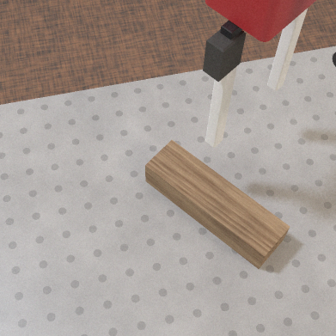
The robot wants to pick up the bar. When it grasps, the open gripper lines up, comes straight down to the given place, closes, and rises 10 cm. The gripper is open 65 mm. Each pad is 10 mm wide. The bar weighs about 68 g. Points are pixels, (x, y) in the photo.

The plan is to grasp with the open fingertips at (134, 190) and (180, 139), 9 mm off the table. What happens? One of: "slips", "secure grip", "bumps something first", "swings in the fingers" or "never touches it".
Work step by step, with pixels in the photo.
Way in: clear.
The fingers overlap it by 18 mm from their tips.
Width at the pads: 33 mm
Once gripped, the pads press on it head-on.
Weight: about 68 g
Center of mass: (214, 202), 60 mm horizontally from the middle of where it's gripped
The pads can hold that.
Answer: secure grip
